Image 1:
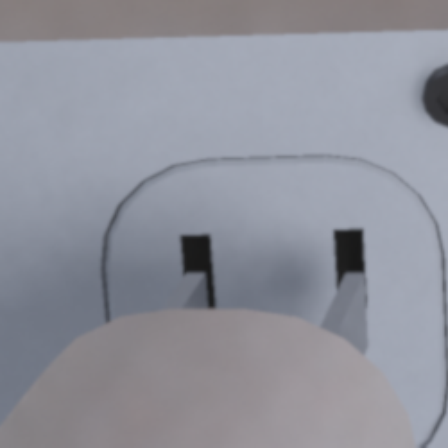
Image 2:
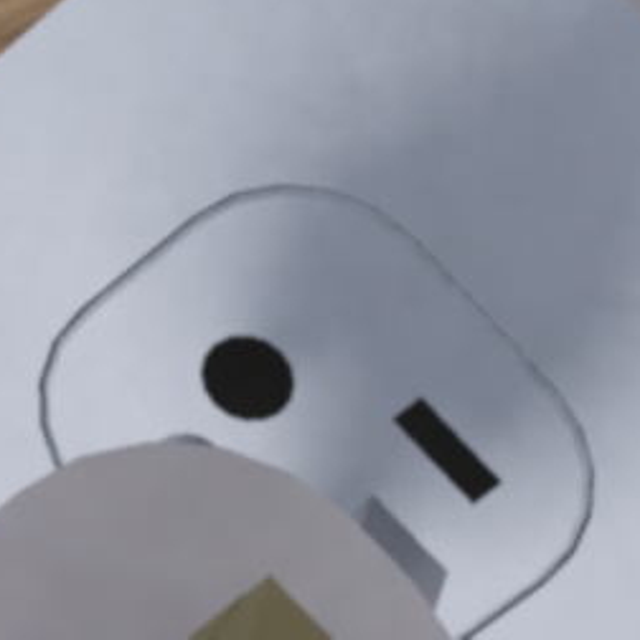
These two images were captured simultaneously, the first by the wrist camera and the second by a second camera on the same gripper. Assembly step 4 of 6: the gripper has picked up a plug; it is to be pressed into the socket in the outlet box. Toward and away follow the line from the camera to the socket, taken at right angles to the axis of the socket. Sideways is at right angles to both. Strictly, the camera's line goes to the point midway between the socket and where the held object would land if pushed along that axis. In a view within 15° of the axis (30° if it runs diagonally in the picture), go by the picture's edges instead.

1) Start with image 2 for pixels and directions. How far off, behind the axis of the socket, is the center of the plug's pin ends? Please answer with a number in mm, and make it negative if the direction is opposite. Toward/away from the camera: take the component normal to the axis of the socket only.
1.7

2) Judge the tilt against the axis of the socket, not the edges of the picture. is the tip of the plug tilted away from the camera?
yes

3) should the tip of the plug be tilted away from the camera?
no

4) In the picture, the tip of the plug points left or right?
left

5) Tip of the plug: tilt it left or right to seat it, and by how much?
Right by 2°
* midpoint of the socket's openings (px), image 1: (278, 327)
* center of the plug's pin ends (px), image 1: (282, 366)
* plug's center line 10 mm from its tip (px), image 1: (248, 432)
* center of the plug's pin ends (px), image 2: (260, 539)
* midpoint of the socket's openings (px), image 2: (314, 448)
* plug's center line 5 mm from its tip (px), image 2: (237, 585)
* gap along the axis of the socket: 7.8 mm
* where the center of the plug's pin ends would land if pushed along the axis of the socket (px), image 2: (301, 468)
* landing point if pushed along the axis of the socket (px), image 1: (297, 320)
